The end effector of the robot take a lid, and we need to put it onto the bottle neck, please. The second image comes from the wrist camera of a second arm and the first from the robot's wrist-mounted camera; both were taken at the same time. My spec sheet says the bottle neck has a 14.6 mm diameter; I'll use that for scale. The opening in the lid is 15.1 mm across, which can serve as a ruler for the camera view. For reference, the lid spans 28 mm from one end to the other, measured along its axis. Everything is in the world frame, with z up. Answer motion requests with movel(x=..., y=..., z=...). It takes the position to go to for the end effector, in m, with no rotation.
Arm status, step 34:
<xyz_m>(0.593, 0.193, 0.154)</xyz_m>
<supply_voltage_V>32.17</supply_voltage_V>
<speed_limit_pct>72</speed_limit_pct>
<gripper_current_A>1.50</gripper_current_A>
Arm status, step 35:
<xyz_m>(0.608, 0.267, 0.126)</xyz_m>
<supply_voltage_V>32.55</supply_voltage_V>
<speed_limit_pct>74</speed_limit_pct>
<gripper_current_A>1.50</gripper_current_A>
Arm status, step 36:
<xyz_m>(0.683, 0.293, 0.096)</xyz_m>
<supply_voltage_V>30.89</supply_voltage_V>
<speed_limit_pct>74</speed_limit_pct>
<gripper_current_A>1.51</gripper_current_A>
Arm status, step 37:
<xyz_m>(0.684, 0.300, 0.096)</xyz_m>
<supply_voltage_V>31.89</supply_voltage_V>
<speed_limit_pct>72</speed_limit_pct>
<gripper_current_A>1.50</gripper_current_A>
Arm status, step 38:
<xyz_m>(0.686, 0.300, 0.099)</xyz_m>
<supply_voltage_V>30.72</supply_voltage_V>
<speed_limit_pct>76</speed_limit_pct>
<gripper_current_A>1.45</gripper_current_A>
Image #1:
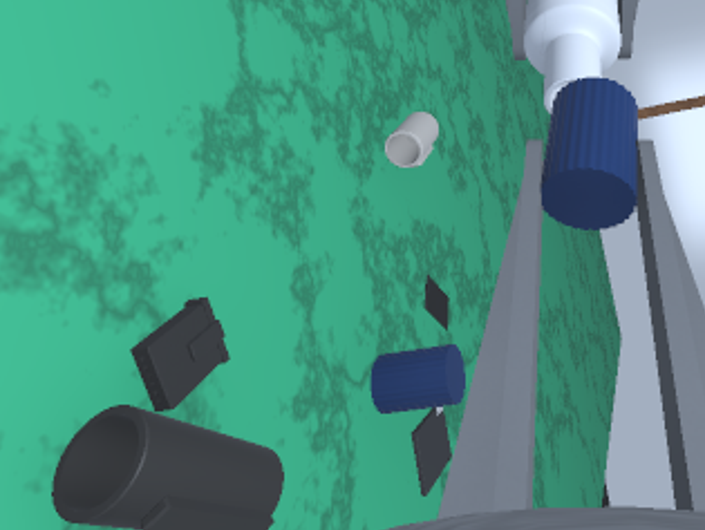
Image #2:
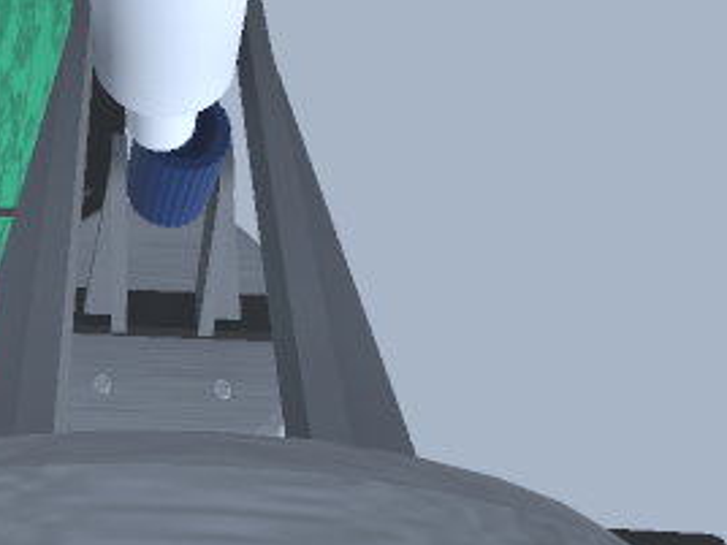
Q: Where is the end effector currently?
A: (0.686, 0.300, 0.099)

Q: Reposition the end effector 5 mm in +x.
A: movel(x=0.691, y=0.300, z=0.099)
